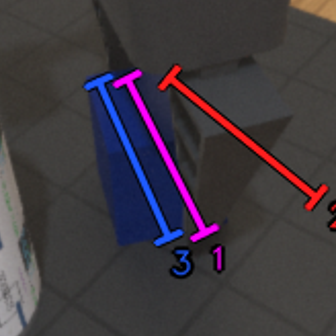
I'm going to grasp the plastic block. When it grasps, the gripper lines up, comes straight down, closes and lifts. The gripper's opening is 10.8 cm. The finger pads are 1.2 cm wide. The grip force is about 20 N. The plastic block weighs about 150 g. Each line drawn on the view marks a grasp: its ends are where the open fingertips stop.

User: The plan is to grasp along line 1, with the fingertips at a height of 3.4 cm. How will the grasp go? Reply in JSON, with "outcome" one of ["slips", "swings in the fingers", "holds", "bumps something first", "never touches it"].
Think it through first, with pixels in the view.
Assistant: Open fingertips: [127, 78] and [204, 232]
Way in: clear.
The fingers overlap it by 2.7 cm from their tips.
Width at the pads: 5.2 cm
Once gripped, the pads press on it about 5° from head-on.
Weight: about 150 g
Center of mass: [158, 151], 0.2 cm horizontally from the middle of where it's gripped
The pads can hold that.
Answer: {"outcome": "holds"}
